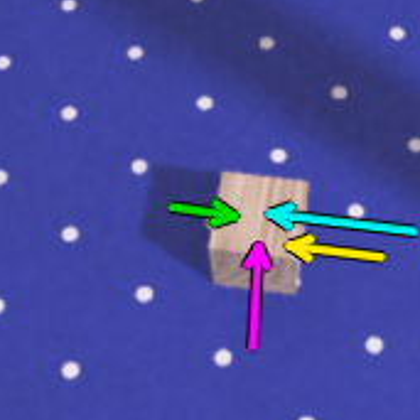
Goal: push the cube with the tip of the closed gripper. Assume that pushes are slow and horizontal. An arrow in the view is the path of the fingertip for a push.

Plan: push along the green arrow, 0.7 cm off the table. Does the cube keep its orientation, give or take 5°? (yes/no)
no
